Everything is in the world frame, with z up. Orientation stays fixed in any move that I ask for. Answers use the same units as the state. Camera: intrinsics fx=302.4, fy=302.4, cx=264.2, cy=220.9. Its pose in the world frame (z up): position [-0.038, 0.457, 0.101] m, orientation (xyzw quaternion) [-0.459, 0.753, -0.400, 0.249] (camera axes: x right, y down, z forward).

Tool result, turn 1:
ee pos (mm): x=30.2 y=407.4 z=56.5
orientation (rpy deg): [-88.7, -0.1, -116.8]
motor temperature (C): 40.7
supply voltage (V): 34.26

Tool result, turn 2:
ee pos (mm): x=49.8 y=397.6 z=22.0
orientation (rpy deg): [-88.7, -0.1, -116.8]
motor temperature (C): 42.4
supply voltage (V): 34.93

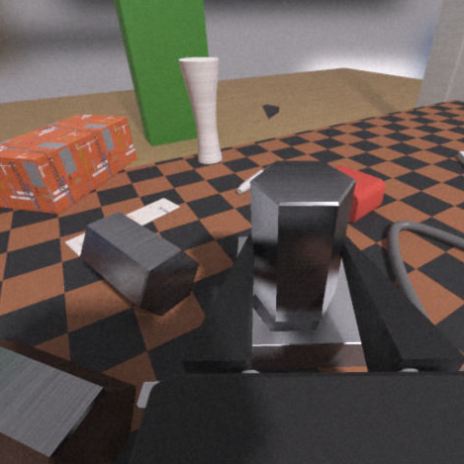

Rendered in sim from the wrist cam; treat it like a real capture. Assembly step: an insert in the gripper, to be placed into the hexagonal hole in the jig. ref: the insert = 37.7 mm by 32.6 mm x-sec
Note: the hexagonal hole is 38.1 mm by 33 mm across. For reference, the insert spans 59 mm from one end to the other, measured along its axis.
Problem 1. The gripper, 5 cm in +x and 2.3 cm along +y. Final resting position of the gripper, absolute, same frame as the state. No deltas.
x=99.8 y=420.6 z=22.0

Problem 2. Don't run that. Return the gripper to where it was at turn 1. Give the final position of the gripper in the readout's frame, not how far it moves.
x=30.2 y=407.4 z=56.5

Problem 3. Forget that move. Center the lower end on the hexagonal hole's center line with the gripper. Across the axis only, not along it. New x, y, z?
x=49.5 y=400.4 z=22.0
